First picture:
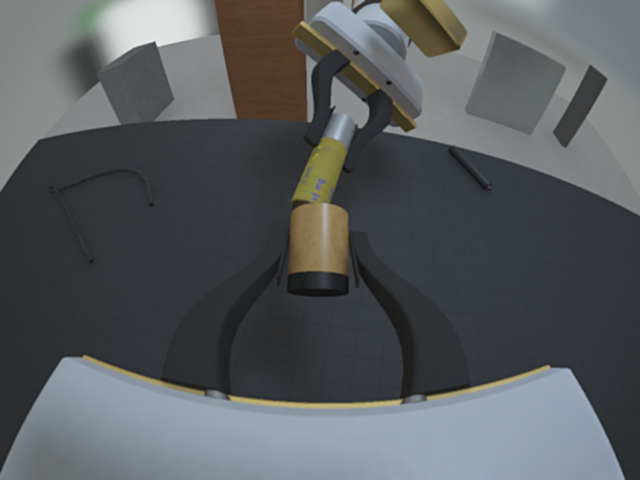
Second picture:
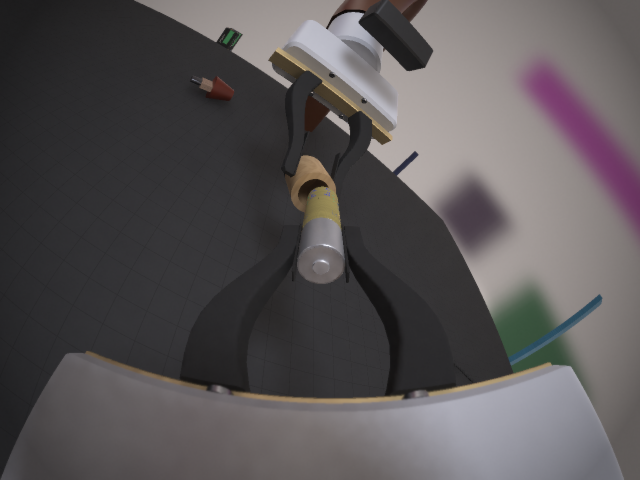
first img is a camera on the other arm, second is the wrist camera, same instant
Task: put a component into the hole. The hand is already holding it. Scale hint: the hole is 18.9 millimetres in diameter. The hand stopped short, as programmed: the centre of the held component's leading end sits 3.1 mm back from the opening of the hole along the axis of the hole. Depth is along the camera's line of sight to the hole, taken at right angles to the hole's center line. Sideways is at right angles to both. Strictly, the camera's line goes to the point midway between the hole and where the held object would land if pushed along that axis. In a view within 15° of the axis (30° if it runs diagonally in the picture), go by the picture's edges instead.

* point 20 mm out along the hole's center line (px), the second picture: [322, 210]
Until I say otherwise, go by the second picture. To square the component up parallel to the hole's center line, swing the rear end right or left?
right
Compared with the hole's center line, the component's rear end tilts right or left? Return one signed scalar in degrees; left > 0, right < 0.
10
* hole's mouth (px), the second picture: [313, 193]
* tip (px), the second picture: [322, 201]
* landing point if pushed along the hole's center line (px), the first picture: [307, 216]
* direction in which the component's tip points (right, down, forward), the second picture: [0.02, -0.48, 0.88]
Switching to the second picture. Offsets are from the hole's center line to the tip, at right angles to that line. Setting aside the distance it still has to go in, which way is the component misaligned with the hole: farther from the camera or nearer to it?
Farther
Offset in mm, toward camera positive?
-5.4 mm
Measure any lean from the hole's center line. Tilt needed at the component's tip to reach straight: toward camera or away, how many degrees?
Toward, 13°
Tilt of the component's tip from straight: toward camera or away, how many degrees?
Away, 13°
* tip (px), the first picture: [307, 210]
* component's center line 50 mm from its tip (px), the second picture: [321, 245]
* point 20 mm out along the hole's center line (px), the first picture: [320, 181]
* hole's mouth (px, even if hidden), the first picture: [319, 216]
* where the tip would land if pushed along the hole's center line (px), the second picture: [321, 198]
